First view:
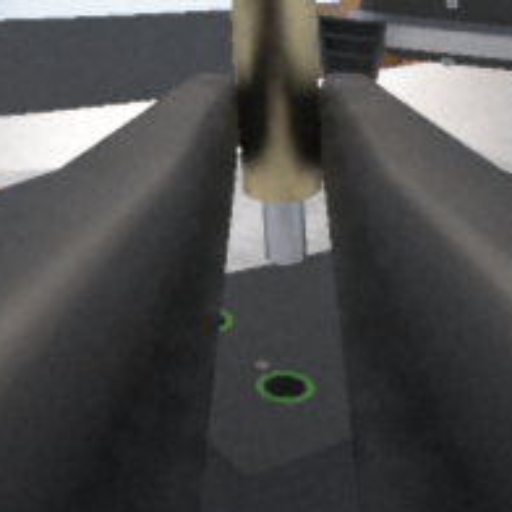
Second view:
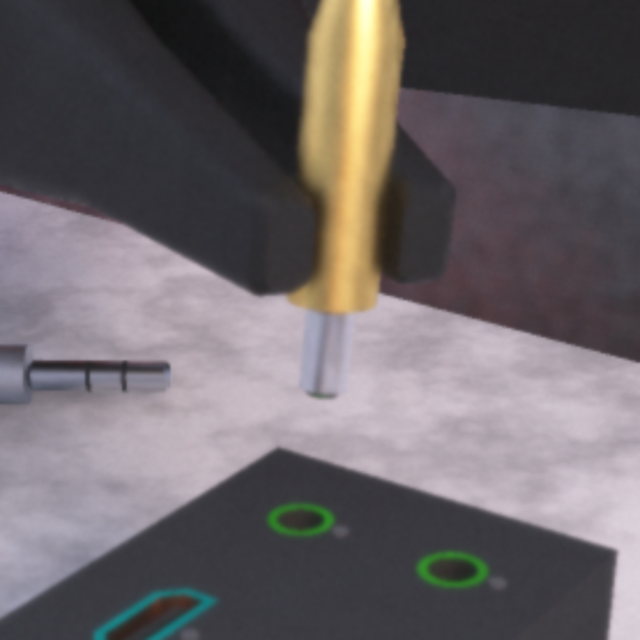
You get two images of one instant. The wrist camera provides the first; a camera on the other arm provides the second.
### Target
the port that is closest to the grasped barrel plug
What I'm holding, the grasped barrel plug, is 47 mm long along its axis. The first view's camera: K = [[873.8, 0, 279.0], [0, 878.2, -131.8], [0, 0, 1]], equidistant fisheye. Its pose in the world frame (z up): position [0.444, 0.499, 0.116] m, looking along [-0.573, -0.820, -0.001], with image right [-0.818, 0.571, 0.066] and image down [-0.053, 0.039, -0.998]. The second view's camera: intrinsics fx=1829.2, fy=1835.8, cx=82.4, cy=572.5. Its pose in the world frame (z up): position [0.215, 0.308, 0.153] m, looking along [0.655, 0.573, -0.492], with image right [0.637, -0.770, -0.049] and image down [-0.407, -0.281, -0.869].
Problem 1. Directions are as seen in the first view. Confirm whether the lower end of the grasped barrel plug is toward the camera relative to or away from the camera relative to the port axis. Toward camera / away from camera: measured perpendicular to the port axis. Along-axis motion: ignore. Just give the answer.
away

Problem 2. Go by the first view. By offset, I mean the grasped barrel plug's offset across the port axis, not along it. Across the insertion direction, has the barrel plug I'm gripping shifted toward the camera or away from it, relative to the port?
It has shifted away from the camera.

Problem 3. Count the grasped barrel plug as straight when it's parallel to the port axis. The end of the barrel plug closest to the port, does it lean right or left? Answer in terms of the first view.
It leans right.

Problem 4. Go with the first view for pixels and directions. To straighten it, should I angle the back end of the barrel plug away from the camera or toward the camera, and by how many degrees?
Away from the camera, 5 degrees

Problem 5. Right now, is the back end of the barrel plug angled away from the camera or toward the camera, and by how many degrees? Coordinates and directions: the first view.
Toward the camera, 5 degrees
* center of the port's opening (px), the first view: x=285, y=386
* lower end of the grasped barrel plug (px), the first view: x=286, y=259
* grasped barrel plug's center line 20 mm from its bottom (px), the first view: x=279, y=121
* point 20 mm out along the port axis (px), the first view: x=296, y=259
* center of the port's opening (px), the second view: x=300, y=519
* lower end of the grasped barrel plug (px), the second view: x=322, y=393
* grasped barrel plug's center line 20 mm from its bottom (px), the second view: x=338, y=221
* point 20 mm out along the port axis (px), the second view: x=302, y=368
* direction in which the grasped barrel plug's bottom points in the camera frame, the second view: [-0.04, 0.92, 0.40]
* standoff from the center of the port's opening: 1.8 cm
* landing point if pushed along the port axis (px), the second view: x=320, y=531
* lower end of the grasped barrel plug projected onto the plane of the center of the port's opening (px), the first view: x=277, y=372
